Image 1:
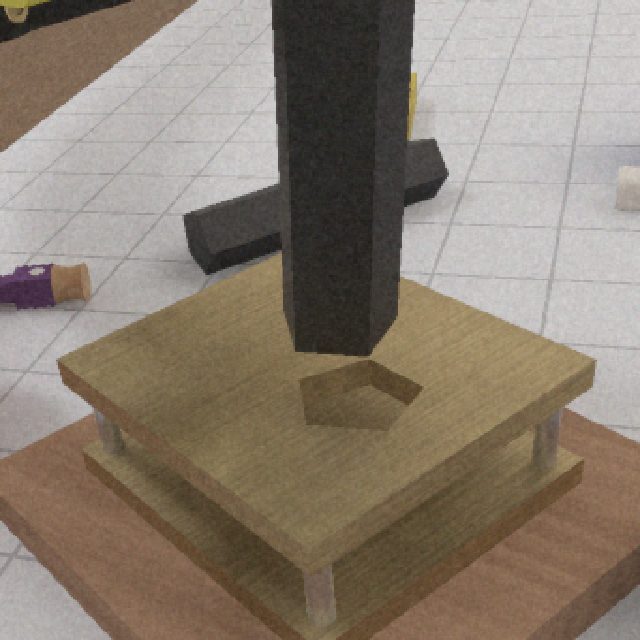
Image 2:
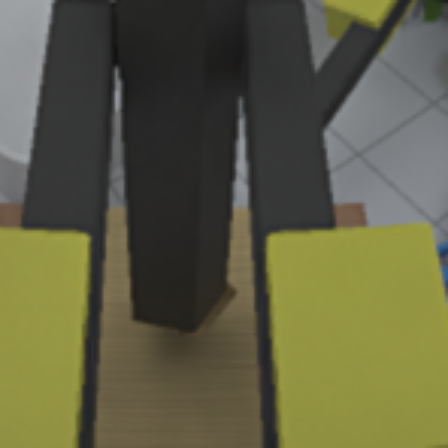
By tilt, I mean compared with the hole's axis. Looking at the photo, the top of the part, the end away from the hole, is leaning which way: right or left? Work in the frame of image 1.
right
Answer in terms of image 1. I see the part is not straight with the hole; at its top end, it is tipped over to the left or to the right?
It is tipped to the right.
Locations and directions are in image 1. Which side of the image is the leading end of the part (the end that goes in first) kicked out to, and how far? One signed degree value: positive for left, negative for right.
3°
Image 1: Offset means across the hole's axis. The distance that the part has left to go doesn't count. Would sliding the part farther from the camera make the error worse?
Yes
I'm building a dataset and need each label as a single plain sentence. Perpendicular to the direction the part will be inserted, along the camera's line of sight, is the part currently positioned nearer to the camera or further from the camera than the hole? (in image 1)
It is positioned further from the camera.
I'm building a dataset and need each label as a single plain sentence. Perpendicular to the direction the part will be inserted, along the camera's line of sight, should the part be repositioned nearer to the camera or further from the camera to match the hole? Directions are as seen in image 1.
It should be repositioned nearer to the camera.
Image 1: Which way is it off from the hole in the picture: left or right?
Left
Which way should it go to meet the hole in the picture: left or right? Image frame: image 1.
Right
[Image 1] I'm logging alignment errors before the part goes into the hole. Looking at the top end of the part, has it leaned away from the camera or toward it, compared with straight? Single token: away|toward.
toward
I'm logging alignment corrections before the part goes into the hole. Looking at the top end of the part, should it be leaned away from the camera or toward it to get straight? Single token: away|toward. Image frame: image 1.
away
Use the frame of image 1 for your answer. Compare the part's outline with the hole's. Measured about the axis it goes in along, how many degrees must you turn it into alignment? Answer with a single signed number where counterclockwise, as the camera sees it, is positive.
-4 degrees
